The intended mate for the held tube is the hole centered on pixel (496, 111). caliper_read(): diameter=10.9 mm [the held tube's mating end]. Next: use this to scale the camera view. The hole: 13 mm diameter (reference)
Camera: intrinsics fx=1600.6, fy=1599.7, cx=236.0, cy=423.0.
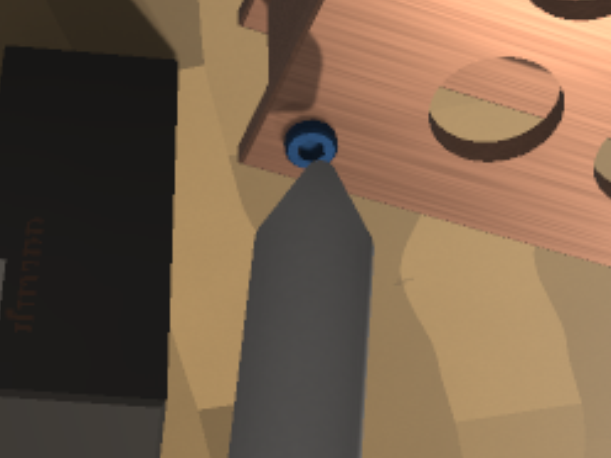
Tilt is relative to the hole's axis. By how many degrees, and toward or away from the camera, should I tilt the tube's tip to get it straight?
2 degrees, away from the camera.
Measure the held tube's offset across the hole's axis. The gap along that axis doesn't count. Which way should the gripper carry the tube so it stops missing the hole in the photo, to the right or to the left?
It should carry it to the right.
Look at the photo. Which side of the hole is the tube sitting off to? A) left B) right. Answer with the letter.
A
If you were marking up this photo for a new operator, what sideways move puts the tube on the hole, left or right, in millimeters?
Right, 17.0 mm
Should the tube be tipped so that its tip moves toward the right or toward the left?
Its tip should move toward the left.
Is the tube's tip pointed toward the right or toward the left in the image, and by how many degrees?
Toward the right, 6°
